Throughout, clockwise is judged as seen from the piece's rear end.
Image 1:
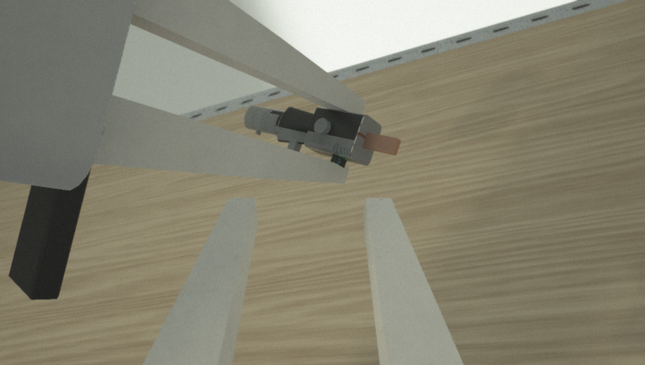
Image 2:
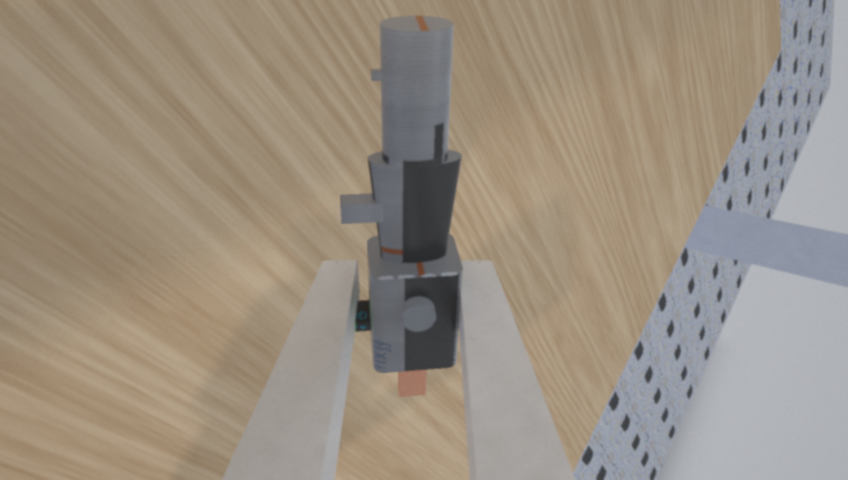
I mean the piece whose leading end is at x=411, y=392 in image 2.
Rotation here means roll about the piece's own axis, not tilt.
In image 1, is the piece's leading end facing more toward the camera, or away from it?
Toward
